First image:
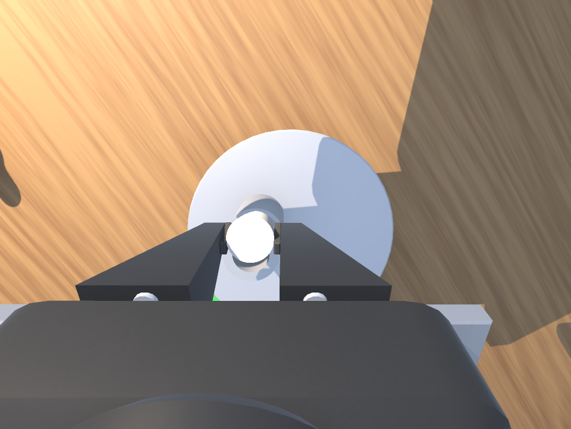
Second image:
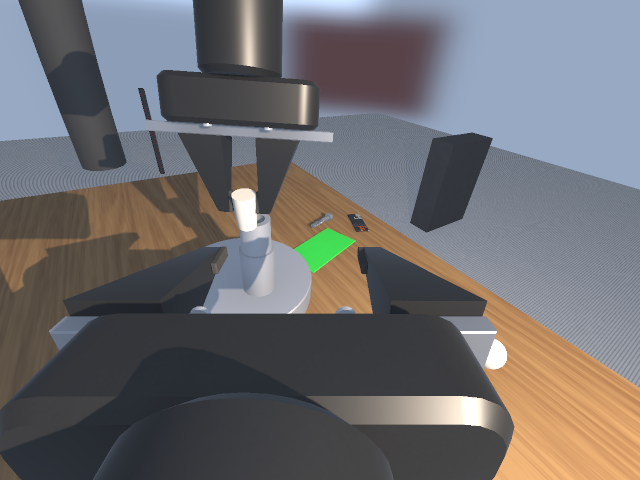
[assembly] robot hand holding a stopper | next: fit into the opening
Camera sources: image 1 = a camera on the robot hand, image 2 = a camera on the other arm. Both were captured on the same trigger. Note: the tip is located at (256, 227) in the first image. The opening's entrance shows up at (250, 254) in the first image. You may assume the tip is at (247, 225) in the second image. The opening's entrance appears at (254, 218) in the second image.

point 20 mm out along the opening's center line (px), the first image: (245, 274)
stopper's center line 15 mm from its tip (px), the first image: (252, 233)
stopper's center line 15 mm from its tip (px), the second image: (245, 207)
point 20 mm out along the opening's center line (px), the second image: (252, 193)
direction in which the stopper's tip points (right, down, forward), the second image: [-0.06, 0.76, 0.65]
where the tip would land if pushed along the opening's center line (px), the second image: (247, 226)
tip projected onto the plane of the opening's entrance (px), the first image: (256, 226)
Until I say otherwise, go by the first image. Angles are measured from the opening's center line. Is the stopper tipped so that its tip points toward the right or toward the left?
Its tip points toward the right.
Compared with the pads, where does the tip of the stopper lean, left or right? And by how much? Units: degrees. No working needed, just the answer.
0°
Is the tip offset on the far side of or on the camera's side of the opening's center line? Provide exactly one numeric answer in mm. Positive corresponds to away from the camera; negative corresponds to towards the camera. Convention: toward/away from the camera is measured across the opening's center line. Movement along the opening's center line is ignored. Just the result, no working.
-11.8
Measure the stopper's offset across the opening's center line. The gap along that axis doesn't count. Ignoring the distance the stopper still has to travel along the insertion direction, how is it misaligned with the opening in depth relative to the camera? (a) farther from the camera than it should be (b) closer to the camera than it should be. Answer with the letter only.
b
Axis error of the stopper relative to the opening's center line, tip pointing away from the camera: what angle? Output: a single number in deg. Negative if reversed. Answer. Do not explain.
6
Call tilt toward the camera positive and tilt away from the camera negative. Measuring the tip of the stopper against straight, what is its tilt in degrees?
-6°
